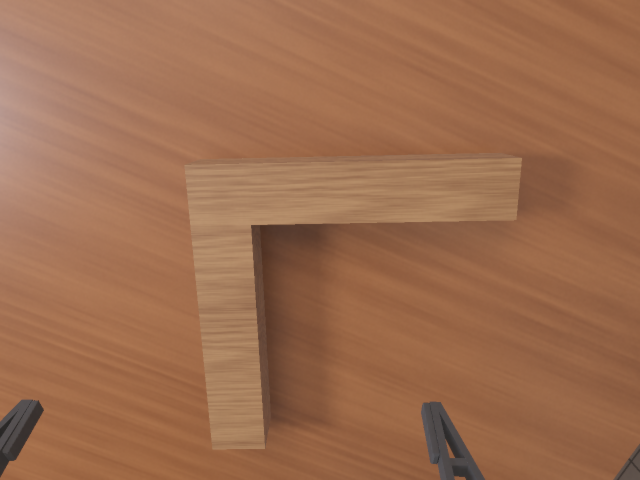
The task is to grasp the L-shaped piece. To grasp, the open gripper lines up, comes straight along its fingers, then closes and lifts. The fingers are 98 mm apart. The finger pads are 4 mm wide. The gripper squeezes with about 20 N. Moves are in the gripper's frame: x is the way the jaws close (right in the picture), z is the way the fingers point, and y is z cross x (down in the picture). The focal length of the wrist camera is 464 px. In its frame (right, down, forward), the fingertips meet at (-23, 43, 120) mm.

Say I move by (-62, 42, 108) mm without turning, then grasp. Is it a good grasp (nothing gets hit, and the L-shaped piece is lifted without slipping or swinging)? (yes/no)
no

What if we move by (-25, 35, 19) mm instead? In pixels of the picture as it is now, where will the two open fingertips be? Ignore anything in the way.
(34, 418) and (324, 420)

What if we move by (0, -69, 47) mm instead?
(38, 82) and (422, 80)

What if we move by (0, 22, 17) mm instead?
(94, 399) and (404, 401)
